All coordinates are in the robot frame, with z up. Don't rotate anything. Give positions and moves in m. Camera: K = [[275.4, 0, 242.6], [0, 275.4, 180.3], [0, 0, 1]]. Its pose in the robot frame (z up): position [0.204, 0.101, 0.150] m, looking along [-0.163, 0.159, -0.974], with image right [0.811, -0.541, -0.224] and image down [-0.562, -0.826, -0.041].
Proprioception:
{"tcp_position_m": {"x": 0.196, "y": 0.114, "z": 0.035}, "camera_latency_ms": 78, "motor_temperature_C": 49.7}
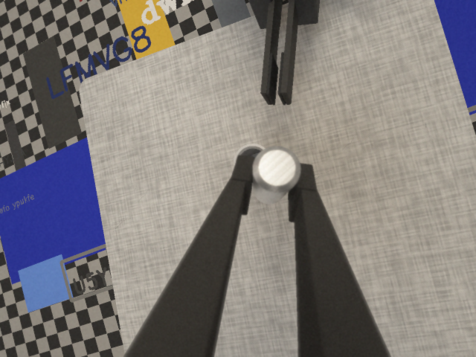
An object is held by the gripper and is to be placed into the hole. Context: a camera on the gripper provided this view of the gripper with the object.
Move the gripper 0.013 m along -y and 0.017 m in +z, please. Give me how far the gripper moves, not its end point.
{"x": 0.000, "y": -0.013, "z": 0.017}

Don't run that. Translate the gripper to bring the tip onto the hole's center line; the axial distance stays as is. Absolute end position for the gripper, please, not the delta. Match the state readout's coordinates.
{"x": 0.195, "y": 0.132, "z": 0.035}
